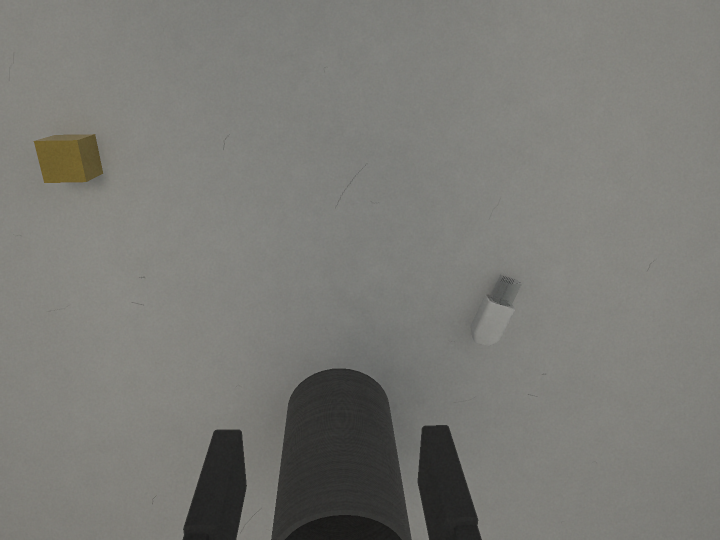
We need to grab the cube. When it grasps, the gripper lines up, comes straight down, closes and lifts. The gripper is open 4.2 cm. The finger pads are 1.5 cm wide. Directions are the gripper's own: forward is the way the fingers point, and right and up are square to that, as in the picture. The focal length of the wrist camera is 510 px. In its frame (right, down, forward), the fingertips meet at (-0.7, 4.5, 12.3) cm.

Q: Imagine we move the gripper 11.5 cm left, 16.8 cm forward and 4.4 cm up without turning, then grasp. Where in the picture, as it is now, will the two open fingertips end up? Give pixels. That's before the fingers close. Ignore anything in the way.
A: (58, 148) and (144, 149)

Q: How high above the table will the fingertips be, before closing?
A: 0.9 cm

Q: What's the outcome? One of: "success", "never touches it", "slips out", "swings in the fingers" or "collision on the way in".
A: collision on the way in
